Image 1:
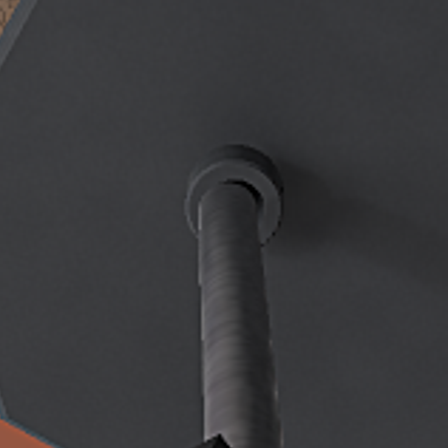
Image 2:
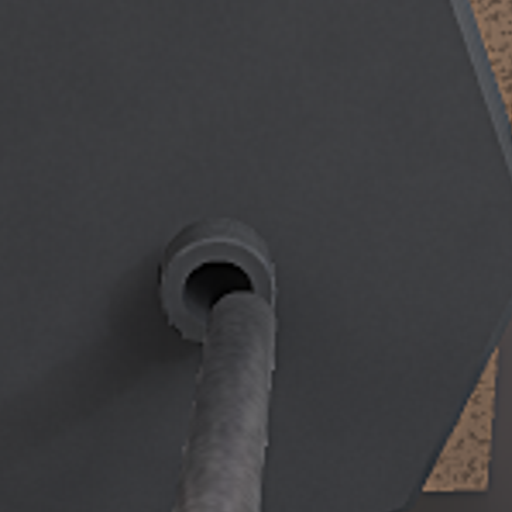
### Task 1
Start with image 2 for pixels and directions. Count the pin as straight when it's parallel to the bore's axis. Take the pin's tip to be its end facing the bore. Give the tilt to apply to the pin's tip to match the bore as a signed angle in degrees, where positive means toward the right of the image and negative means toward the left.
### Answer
-5.2°

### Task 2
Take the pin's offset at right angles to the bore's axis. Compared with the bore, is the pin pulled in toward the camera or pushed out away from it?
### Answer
Pushed out

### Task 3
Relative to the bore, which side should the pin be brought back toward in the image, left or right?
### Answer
Left
